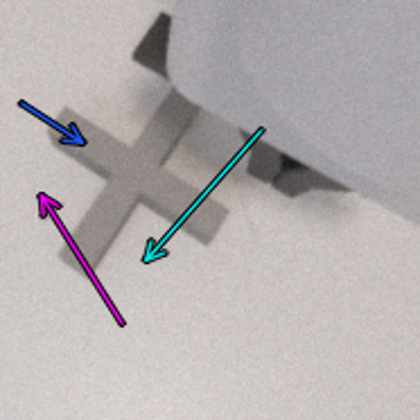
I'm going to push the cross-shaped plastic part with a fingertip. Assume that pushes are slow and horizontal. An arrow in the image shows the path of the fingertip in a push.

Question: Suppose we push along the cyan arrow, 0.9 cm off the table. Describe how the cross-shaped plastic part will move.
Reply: It slides, and turns clockwise by about 45° (seen from above).
